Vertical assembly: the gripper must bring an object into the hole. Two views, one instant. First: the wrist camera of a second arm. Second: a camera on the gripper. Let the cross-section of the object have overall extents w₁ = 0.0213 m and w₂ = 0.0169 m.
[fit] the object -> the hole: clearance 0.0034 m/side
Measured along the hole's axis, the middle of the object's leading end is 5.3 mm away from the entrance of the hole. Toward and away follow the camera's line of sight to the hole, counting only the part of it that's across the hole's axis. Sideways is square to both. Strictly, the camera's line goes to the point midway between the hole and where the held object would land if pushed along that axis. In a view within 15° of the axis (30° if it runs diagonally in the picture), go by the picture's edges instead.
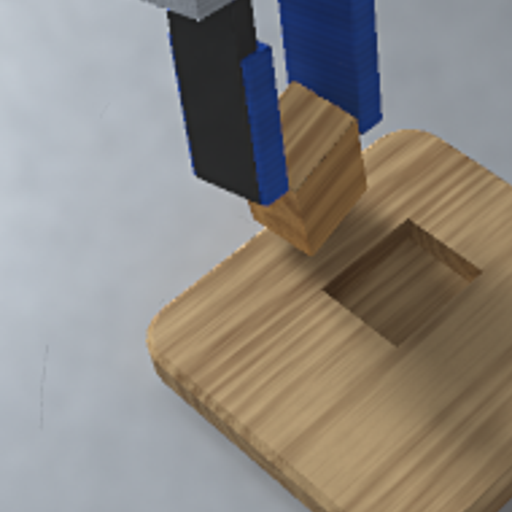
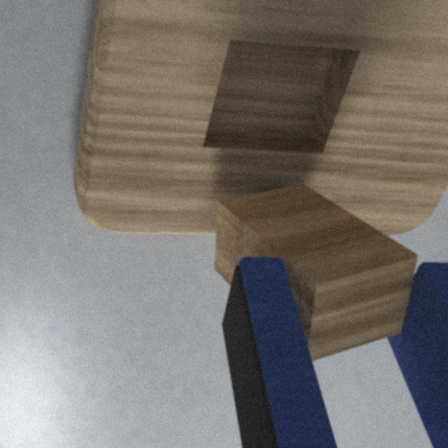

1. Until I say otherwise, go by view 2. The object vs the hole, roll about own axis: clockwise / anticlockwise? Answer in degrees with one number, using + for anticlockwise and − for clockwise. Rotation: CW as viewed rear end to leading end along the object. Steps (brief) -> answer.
Across its leading end, its midline runs from [255, 258] to [260, 191]
Matched to the hole, that would run from [250, 259] to [265, 190]
So it's rolled about 8° anticlockwise
Answer: 8
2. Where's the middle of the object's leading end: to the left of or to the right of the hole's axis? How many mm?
Left, 19.7 mm
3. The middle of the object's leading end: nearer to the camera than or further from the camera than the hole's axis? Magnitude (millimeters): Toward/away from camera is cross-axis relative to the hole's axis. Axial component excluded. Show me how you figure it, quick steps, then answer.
View 2: leading end at [257, 225], hole at [279, 99]
View 1: leading end at [311, 204], hole at [402, 280]
Let g be the gap along the axis, d the offset away from view 2's camera, and s the offset to the right in view 2
s ≈ -19.7 mm
In view 2 it looks 17.1 mm out along the axis: 0.59 g + 0.8 d + 0.11 s = 17.1
In view 1 it looks -19.6 mm across the axis (right is positive): -1.0 d - 0.02 s = -19.6
Solving: g = 5.5 mm, d = 20.0 mm
Answer: Further, 20.0 mm
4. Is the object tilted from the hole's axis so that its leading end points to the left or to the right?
Left
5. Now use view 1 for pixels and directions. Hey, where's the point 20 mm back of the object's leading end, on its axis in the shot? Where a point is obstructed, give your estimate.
[300, 162]
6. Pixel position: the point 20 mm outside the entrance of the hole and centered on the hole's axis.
[397, 223]
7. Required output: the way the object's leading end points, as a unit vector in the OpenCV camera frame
[0.04, 0.38, 0.92]
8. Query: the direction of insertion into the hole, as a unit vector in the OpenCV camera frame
[0.05, 0.59, 0.81]
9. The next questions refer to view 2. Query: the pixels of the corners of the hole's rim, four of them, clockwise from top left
[229, 39], [360, 50], [322, 152], [202, 147]
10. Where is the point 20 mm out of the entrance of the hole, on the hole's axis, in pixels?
[327, 147]
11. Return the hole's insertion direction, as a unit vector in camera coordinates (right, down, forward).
[-0.16, -0.50, 0.85]
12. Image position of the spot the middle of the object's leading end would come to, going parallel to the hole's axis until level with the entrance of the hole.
[248, 211]
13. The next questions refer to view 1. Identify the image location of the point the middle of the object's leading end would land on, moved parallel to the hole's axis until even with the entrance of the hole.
[313, 219]
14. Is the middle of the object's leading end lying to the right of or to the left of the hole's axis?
Left
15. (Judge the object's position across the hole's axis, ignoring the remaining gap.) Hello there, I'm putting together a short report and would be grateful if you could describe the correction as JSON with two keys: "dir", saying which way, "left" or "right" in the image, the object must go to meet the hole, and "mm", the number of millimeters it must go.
{"dir": "right", "mm": 18.6}
